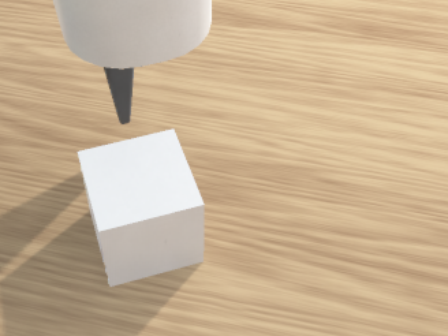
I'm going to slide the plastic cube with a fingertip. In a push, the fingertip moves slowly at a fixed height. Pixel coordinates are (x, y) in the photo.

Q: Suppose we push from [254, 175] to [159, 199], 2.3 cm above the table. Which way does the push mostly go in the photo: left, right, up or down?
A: left

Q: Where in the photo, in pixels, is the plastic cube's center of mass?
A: [141, 207]

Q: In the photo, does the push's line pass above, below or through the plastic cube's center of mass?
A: Through it

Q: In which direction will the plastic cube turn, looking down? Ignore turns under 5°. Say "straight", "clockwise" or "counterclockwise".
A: straight
